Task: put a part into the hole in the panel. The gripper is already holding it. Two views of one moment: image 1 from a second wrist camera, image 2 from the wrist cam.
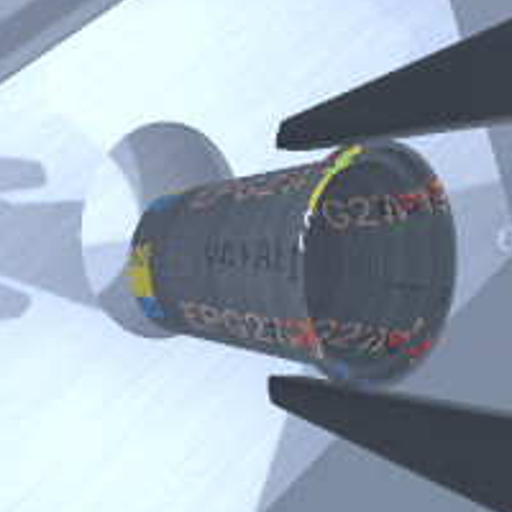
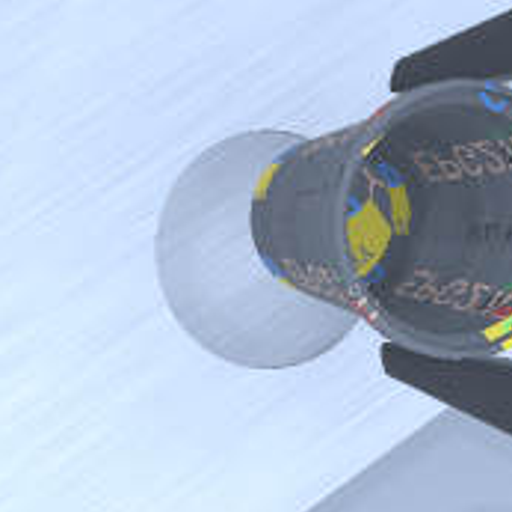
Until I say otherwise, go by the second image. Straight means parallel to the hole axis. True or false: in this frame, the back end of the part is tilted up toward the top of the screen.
False

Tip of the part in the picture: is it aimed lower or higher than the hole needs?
higher

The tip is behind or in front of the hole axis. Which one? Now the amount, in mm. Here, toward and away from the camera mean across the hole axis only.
behind, 5 mm

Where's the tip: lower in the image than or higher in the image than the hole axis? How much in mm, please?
higher, 4 mm
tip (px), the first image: [183, 261]
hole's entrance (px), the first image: [166, 231]
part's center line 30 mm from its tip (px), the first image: [354, 264]
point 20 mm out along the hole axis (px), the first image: [264, 234]
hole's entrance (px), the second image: [270, 249]
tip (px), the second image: [323, 217]
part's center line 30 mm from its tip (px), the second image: [446, 219]
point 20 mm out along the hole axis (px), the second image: [333, 249]
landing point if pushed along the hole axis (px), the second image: [297, 219]
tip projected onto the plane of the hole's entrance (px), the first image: [144, 259]
